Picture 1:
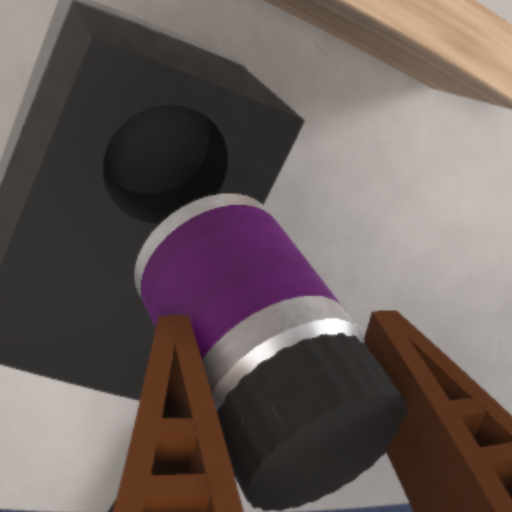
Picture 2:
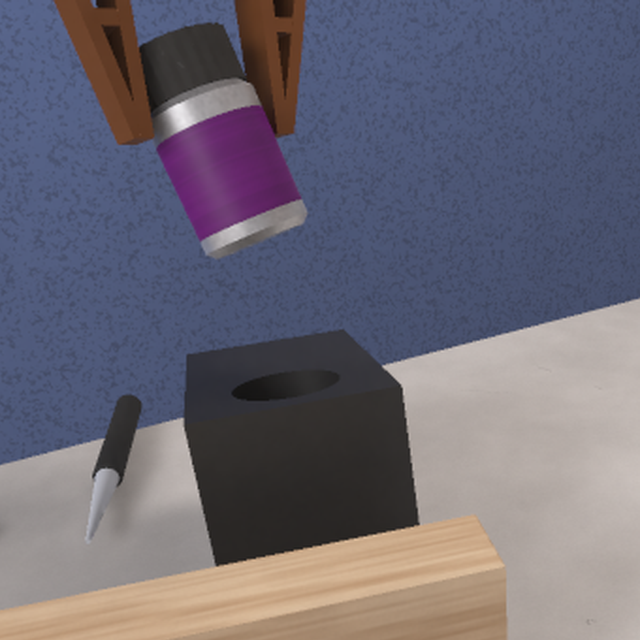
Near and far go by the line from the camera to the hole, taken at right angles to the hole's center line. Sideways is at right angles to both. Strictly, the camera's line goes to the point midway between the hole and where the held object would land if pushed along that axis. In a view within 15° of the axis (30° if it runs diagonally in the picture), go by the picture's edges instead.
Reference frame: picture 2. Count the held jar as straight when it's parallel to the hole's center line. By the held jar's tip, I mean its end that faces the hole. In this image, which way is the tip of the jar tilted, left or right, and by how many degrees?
Right, 15 degrees

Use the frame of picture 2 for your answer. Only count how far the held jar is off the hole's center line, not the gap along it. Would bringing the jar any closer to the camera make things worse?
No

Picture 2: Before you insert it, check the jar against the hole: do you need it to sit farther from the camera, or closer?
Closer

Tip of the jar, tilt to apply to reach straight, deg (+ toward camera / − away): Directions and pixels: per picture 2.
-5°

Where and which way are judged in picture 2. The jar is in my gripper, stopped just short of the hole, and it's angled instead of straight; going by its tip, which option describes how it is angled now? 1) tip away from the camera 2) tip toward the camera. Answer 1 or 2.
2
